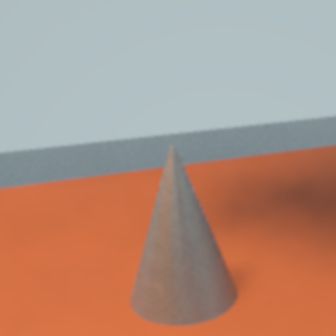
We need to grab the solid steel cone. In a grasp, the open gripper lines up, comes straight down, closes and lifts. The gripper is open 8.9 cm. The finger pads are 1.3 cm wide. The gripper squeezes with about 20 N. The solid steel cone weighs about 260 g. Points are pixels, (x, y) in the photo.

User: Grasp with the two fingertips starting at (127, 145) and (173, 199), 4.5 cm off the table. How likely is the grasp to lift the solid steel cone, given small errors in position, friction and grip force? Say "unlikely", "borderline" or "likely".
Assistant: borderline
